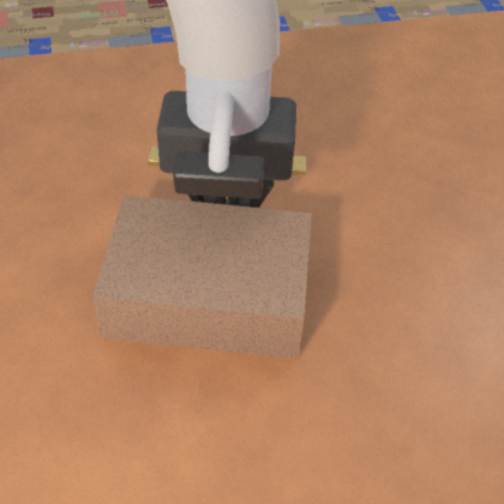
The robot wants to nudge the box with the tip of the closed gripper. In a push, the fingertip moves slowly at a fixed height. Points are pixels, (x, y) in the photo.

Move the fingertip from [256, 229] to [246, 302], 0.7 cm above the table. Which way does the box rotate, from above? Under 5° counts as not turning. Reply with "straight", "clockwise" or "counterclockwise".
clockwise
